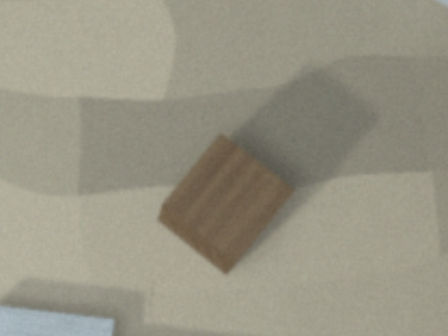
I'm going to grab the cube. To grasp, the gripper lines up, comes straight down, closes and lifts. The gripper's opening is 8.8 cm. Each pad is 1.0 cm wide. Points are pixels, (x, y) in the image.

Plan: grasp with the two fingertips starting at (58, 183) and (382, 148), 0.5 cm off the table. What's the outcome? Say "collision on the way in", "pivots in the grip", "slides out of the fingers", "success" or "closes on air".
slides out of the fingers
